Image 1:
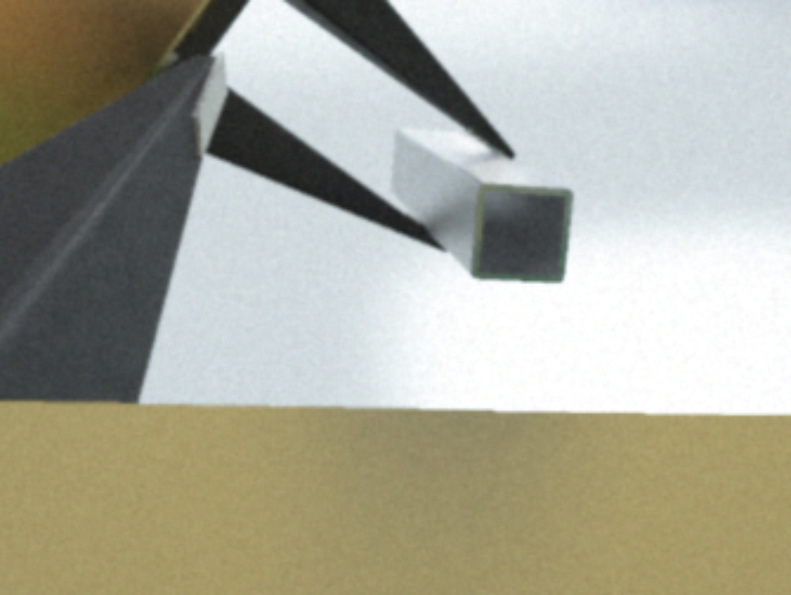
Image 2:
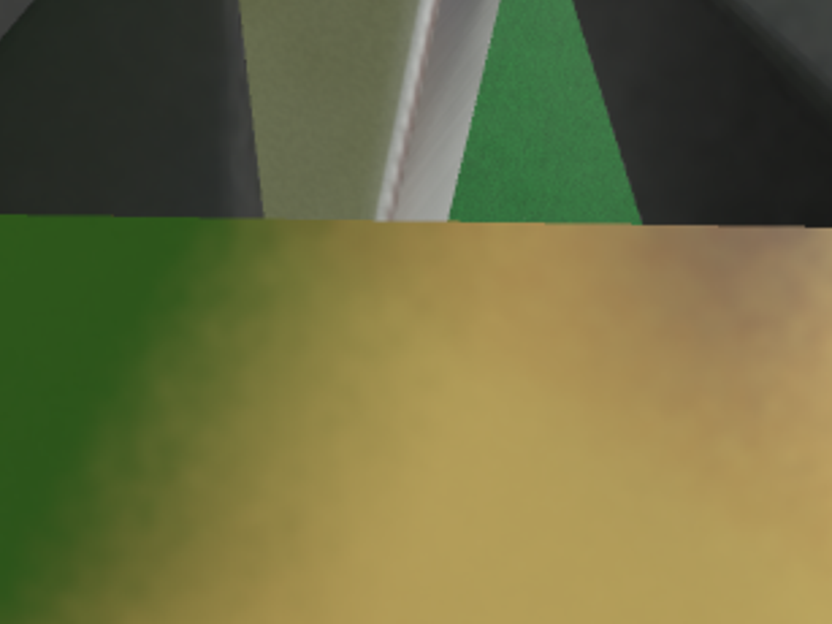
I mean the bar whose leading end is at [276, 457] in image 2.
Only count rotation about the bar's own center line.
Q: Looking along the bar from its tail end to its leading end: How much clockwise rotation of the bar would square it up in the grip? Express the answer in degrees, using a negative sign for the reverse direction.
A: -31.6

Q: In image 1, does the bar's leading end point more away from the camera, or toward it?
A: Toward
